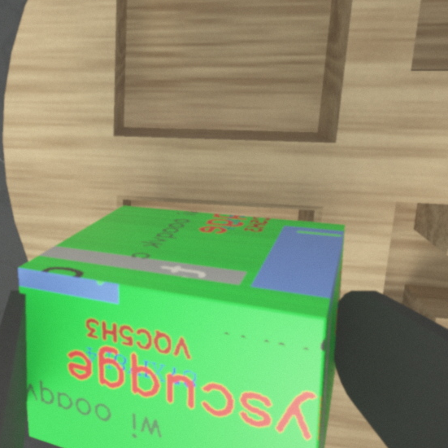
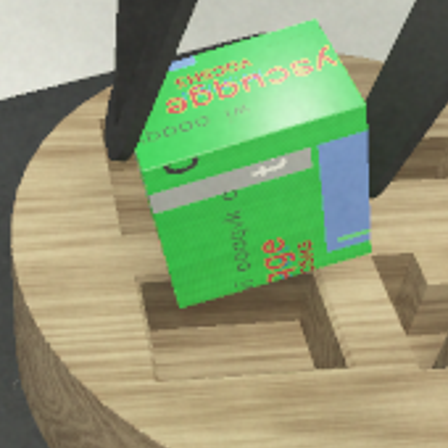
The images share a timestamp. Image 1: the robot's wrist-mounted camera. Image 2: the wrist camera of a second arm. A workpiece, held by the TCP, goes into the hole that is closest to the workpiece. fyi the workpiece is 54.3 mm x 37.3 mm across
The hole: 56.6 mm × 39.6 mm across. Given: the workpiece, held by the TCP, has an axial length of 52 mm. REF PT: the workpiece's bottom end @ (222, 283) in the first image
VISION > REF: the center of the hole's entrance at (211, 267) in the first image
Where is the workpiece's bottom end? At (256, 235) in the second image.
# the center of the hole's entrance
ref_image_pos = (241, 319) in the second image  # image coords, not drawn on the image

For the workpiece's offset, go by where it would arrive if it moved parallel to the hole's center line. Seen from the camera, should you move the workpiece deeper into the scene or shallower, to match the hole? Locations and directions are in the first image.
Deeper
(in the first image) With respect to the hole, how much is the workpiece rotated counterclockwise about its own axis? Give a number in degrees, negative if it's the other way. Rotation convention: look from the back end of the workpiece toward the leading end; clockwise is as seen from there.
3
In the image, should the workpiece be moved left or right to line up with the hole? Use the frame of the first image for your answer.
Left
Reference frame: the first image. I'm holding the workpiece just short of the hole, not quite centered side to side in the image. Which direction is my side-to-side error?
Rightward.
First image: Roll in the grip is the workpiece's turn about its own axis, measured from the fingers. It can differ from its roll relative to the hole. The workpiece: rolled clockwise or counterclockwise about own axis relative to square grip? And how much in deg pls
counterclockwise, 3 deg
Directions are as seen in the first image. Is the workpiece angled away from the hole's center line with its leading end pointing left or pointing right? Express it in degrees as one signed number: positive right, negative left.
16
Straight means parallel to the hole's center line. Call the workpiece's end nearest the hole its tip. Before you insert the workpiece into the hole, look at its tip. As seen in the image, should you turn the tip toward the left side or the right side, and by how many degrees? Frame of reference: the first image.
The left side, 16 degrees
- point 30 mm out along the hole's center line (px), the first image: (213, 308)
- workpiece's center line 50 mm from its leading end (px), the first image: (155, 381)
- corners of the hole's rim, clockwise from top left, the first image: (122, 200), (315, 212), (302, 336), (119, 316)
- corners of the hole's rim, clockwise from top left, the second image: (140, 279), (313, 268), (349, 363), (160, 377)
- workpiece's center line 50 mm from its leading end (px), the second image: (234, 99)
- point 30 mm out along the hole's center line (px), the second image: (256, 249)
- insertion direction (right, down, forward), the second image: [-0.04, 0.67, 0.74]
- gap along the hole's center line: 29.0 mm
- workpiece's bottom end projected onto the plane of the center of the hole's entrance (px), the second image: (241, 303)
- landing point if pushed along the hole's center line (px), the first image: (218, 247)
